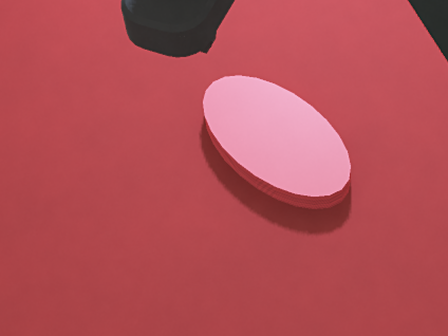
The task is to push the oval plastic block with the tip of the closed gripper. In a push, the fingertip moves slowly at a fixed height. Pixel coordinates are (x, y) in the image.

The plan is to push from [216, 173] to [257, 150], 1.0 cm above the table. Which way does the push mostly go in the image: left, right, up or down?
right

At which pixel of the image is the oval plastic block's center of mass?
[275, 139]

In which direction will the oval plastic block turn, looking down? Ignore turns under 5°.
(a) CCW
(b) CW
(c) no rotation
c
